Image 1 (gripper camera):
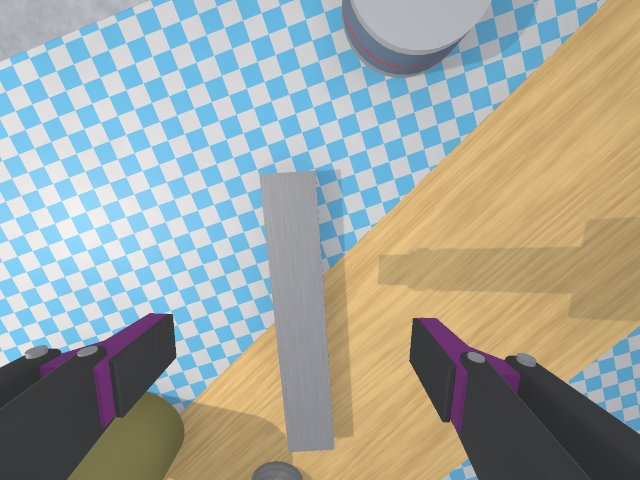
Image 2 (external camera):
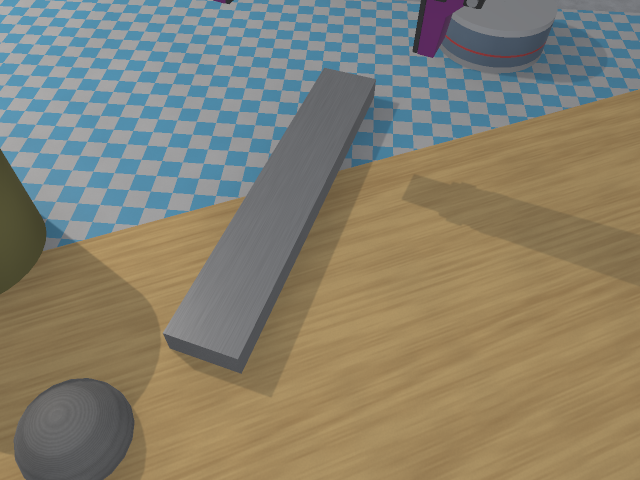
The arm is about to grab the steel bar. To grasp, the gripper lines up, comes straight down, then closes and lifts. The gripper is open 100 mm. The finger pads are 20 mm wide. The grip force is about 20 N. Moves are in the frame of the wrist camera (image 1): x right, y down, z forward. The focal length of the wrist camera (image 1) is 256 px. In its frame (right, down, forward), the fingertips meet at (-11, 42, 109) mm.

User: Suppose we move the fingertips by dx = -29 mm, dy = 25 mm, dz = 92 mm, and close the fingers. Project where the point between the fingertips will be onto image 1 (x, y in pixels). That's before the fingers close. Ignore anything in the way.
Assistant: (268, 324)

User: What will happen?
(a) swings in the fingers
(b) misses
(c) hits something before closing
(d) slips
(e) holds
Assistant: e
